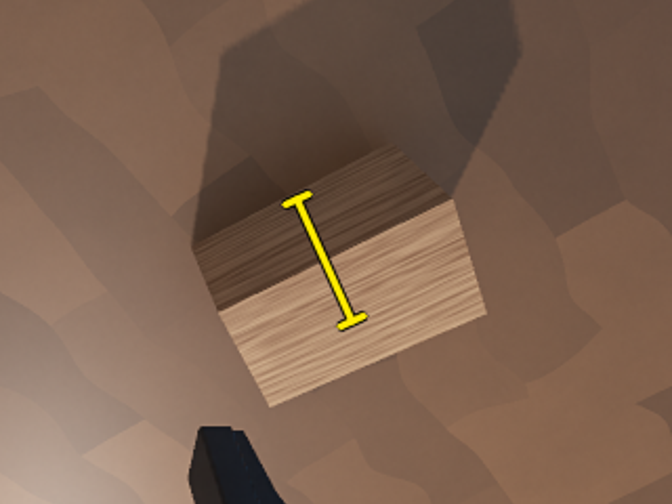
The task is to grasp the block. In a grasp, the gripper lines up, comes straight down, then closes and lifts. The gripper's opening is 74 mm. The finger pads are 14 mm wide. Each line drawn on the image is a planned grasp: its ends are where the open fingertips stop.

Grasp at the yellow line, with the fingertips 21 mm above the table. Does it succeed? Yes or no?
Yes
